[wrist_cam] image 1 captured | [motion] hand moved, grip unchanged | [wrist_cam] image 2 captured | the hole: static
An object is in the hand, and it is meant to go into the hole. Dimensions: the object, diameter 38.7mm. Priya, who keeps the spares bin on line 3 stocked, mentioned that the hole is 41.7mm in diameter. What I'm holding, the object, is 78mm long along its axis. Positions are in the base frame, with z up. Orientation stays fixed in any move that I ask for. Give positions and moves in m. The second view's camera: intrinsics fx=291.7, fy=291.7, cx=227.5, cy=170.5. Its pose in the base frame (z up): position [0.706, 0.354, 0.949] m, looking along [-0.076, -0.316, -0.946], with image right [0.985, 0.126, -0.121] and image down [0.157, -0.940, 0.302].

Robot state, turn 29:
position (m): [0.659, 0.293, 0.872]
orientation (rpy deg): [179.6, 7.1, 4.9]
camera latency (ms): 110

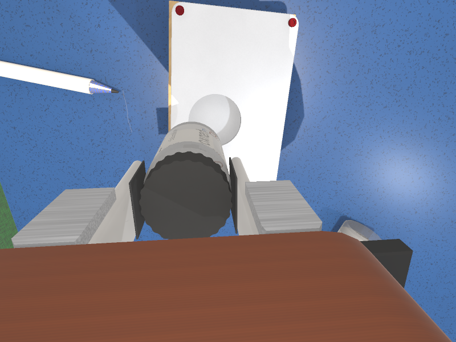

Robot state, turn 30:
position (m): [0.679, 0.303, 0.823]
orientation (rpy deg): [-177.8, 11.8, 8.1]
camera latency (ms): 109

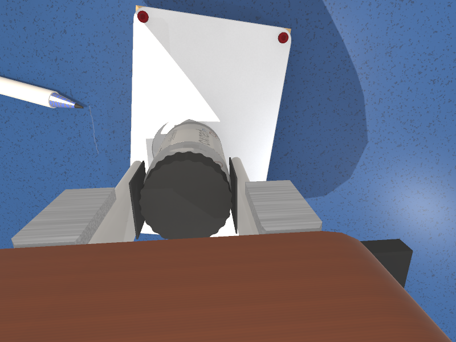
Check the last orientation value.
[-177.8, 11.8, 8.1]

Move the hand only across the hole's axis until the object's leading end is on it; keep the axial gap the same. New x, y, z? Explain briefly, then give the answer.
Now at [0.679, 0.303, 0.823]
Move by [-0.005, -0.001, 0.001]
x: 0.679 - 0.005 = 0.674
y: 0.303 - 0.001 = 0.302
z: 0.823 + 0.001 = 0.824
Answer: [0.674, 0.302, 0.824]
